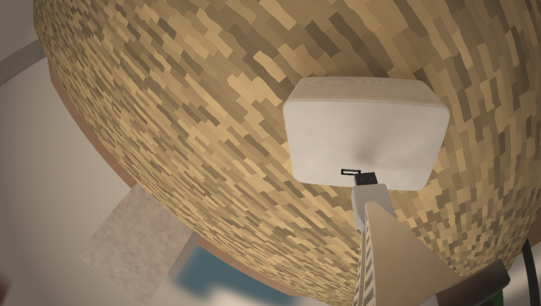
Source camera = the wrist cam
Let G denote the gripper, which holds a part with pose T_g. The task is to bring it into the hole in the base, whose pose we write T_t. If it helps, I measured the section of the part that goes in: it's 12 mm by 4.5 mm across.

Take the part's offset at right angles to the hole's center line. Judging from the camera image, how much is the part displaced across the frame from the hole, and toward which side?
8 mm toward the right
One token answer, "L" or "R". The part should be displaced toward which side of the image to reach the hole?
L
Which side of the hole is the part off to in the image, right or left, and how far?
Right, 8 mm
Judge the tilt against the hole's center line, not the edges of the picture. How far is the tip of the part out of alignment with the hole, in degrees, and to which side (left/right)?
10.1 degrees, left
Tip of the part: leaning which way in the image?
Left
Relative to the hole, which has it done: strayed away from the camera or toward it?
toward
